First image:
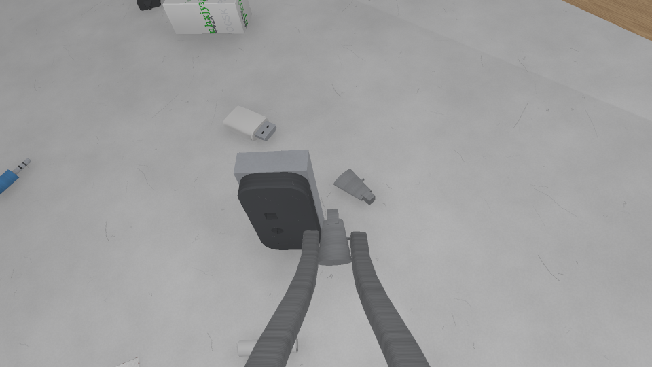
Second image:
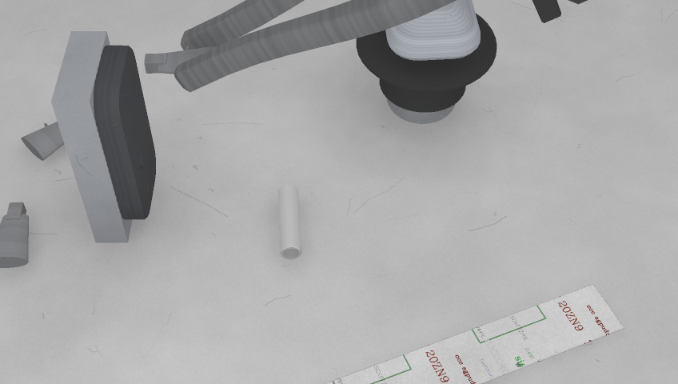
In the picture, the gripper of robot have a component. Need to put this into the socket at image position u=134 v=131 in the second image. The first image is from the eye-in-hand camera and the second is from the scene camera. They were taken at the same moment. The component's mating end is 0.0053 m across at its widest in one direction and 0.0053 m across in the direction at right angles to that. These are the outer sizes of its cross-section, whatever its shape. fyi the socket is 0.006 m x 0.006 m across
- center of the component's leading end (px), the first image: (332, 211)
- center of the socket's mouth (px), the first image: (271, 216)
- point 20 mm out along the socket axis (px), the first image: (266, 253)
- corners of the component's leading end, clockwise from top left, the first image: (326, 209), (337, 208), (338, 213), (327, 214)
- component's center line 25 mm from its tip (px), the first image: (334, 260)
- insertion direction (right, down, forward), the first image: [0.03, -0.83, 0.56]
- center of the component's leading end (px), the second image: (145, 63)
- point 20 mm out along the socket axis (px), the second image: (192, 131)
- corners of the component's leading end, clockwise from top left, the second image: (145, 53), (147, 64), (146, 74), (144, 62)
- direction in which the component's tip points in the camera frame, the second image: [-1.00, 0.03, -0.04]
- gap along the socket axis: 0 mm
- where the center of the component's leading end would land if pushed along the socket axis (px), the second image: (144, 63)
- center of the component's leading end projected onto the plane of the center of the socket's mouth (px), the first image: (332, 211)

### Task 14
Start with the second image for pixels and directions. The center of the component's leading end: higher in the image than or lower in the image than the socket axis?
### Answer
higher

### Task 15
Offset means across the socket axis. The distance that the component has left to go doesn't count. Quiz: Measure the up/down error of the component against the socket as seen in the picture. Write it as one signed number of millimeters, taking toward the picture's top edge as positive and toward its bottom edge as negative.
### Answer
+24 mm

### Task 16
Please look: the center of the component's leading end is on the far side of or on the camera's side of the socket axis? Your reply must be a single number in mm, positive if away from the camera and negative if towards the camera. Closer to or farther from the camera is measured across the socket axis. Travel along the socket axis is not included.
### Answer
20

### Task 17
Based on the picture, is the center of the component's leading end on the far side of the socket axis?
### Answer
yes

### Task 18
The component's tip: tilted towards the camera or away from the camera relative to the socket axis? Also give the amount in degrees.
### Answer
towards, 2°

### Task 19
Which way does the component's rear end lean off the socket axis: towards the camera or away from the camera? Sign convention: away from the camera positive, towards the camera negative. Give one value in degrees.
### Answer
2
